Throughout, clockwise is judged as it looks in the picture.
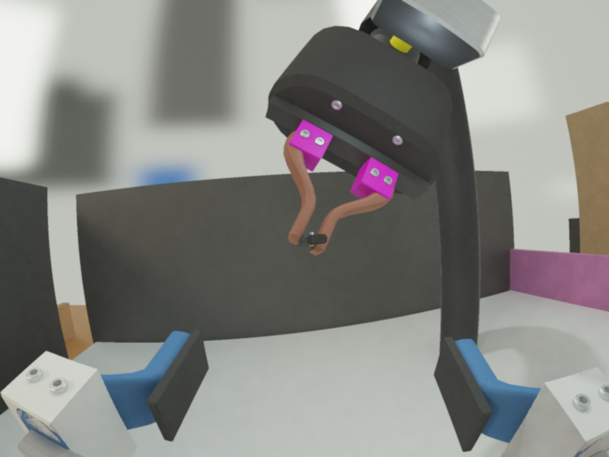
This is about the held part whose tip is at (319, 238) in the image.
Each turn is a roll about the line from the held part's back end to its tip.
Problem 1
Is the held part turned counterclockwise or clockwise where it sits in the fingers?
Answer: counterclockwise
